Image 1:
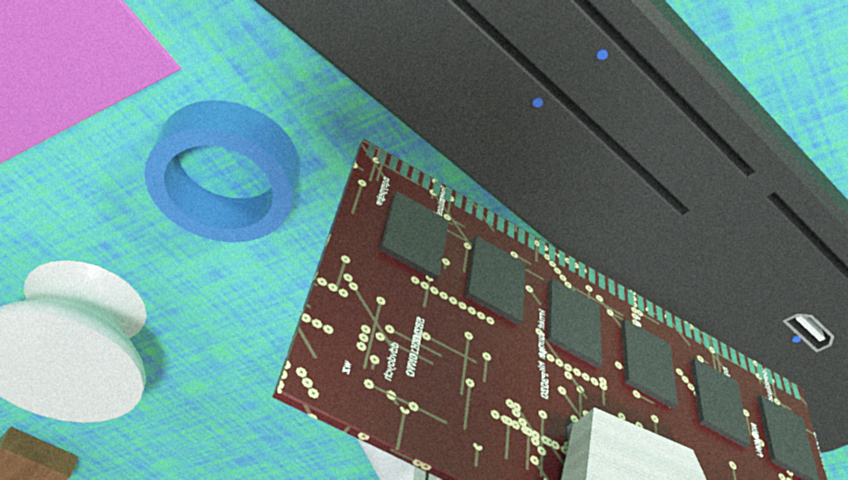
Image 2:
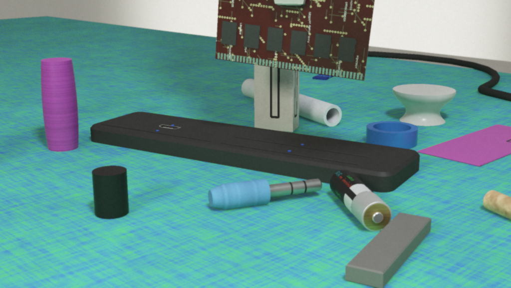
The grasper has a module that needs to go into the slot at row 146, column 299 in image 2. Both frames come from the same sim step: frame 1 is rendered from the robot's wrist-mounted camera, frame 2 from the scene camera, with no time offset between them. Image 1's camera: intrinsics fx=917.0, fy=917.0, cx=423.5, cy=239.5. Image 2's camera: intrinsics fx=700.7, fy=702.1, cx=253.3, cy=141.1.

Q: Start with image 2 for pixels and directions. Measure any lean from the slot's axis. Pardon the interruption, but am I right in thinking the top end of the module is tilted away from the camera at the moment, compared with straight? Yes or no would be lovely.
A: No
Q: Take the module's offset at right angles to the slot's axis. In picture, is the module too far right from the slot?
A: No
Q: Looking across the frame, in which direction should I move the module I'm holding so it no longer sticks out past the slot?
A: To the right.
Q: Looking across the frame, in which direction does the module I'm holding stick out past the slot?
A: To the left.
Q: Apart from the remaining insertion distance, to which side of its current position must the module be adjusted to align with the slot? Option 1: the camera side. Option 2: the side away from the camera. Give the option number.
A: 1
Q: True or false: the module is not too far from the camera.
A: False
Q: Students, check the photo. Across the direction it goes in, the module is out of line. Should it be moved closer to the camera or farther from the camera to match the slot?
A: Closer
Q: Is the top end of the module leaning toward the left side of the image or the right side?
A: Right side
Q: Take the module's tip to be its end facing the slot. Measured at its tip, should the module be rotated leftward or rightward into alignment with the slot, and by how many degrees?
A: Rightward, 5°
